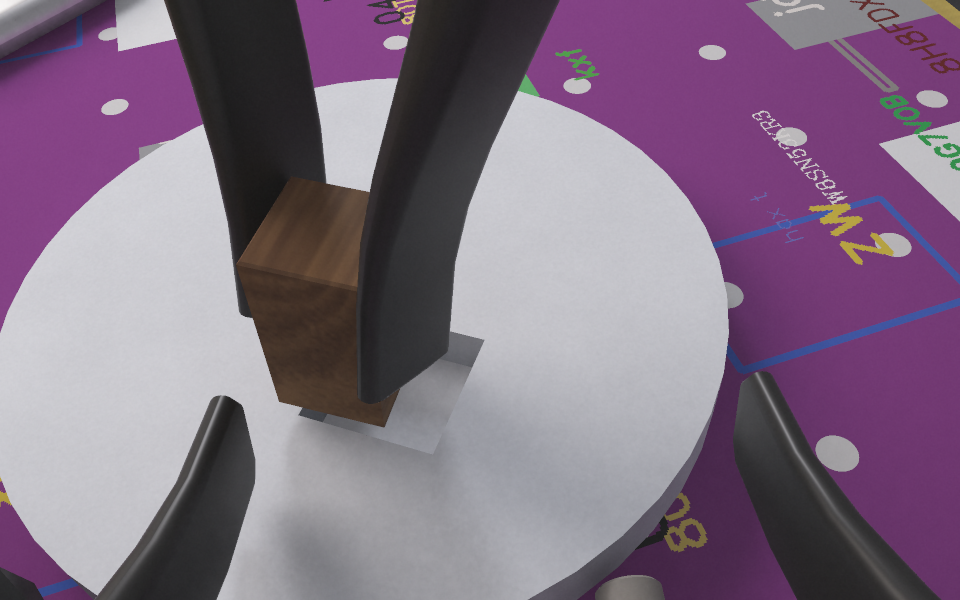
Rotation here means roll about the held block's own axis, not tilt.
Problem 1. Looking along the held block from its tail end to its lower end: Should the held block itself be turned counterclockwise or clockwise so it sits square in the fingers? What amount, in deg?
25° clockwise
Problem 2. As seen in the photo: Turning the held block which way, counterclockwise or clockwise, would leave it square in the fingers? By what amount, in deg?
25° clockwise
